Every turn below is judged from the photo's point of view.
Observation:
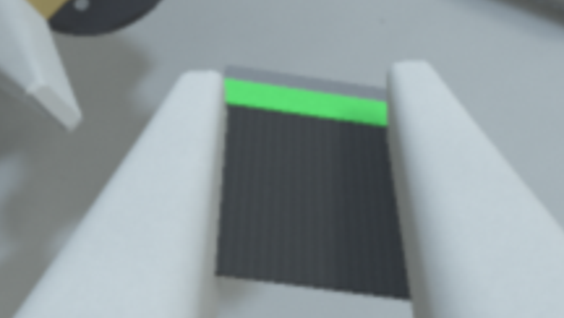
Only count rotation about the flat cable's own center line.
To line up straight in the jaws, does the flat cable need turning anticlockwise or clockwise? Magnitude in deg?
anticlockwise, 12°
